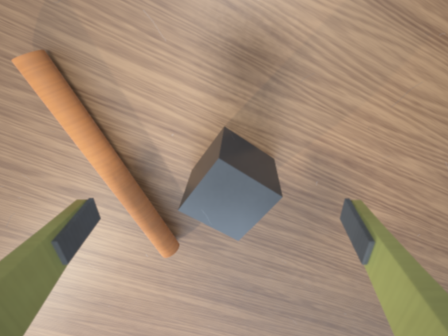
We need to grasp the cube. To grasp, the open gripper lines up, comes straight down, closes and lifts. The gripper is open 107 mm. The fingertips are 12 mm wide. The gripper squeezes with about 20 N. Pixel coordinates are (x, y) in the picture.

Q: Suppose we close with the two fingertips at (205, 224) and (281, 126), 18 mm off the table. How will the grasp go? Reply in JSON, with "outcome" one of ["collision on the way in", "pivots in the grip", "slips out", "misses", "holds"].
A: {"outcome": "holds"}
